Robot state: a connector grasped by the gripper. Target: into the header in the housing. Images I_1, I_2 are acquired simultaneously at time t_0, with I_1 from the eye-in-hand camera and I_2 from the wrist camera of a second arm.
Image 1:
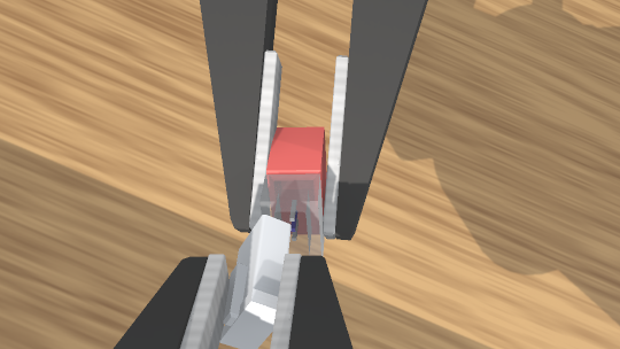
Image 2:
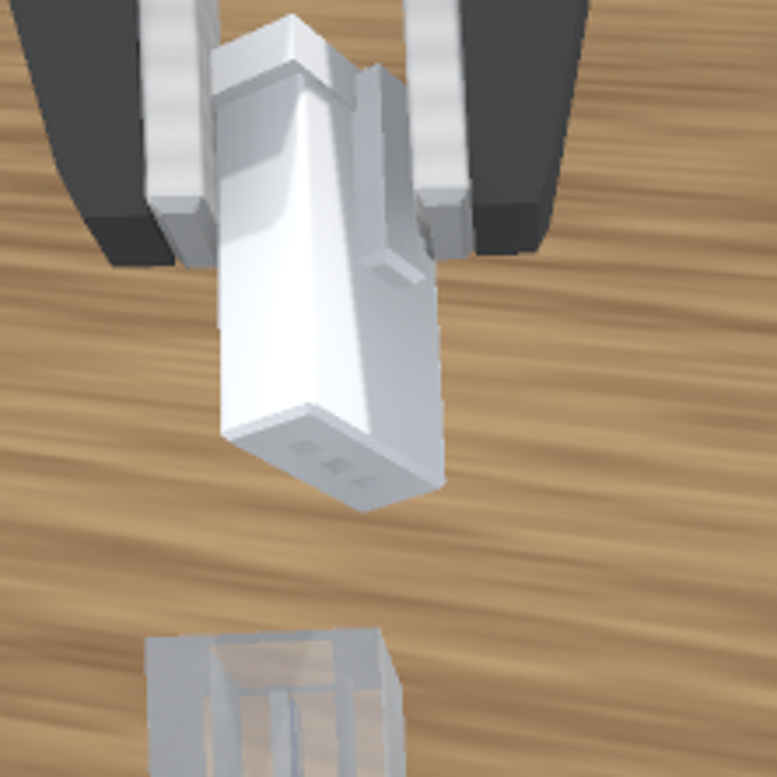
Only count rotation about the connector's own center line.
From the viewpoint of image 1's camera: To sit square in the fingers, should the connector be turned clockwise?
No
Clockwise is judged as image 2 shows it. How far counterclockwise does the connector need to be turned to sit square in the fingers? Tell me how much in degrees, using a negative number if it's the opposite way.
-32
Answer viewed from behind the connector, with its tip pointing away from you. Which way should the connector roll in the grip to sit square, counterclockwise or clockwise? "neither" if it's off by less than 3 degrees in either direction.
Counterclockwise
